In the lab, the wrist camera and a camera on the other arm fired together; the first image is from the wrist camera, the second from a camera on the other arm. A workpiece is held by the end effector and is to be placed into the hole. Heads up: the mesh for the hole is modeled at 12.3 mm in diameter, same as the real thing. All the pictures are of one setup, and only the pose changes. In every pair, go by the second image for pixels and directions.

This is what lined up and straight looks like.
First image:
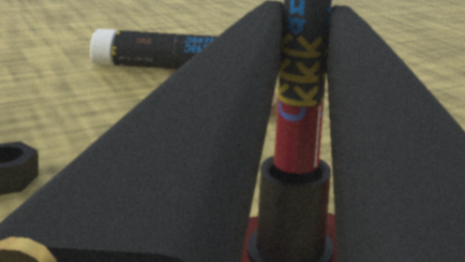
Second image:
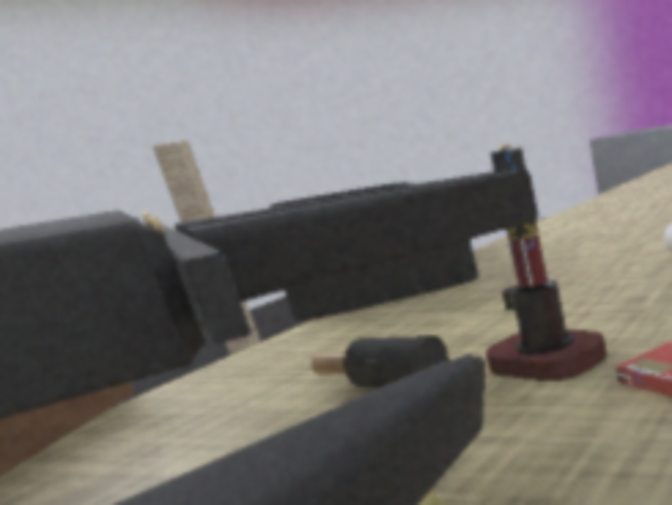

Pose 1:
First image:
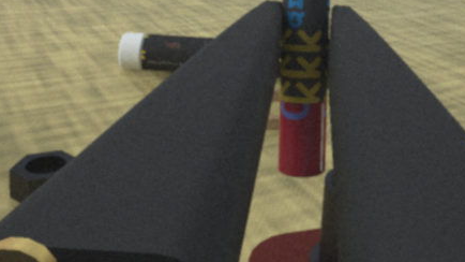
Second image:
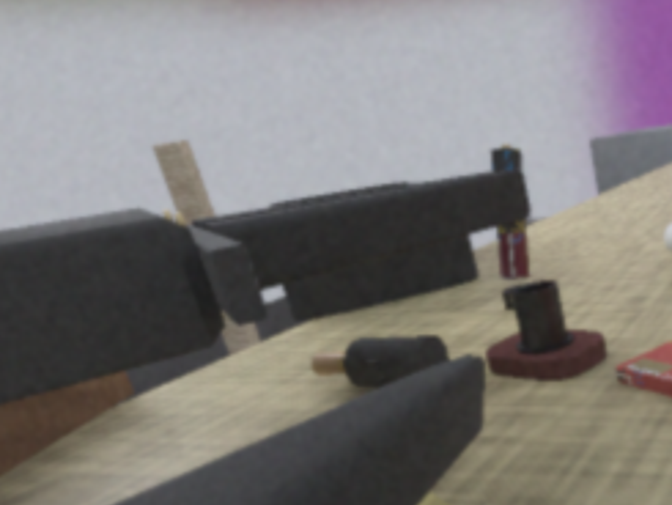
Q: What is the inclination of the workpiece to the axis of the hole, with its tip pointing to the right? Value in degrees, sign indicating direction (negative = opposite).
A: -7.6
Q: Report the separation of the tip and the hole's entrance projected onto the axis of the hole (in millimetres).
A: 1.5 mm

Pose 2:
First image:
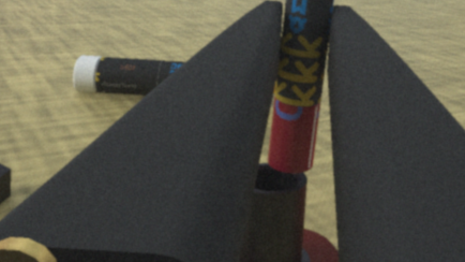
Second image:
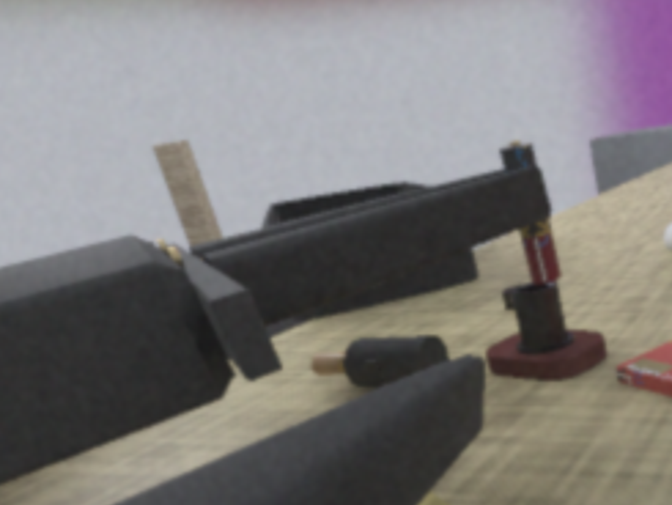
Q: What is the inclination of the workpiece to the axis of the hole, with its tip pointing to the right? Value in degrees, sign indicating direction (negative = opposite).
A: 1.9
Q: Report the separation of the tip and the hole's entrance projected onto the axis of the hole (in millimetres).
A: 2.1 mm

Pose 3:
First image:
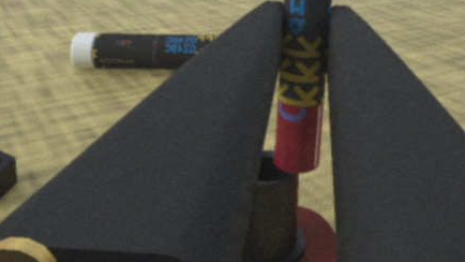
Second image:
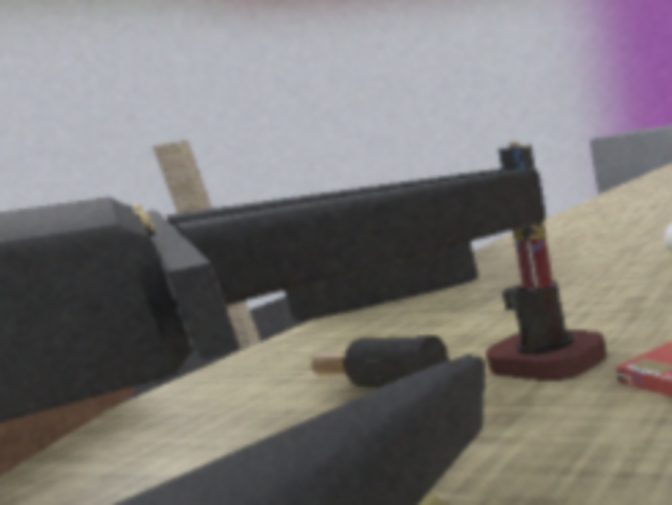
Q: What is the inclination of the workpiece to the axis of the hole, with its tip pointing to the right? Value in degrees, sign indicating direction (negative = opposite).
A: -1.7
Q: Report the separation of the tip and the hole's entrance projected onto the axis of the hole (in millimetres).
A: 2.0 mm

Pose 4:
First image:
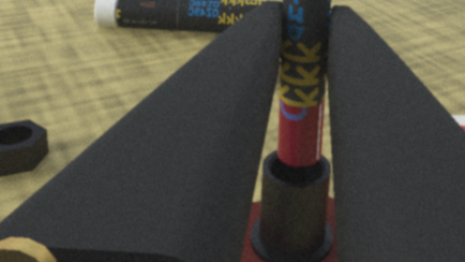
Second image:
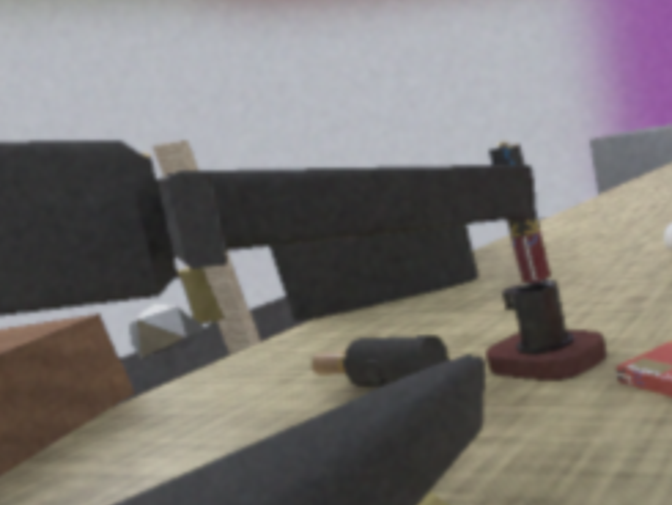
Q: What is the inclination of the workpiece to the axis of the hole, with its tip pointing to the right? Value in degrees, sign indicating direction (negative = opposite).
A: 2.4
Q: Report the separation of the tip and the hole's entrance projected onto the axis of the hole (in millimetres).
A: 2.3 mm
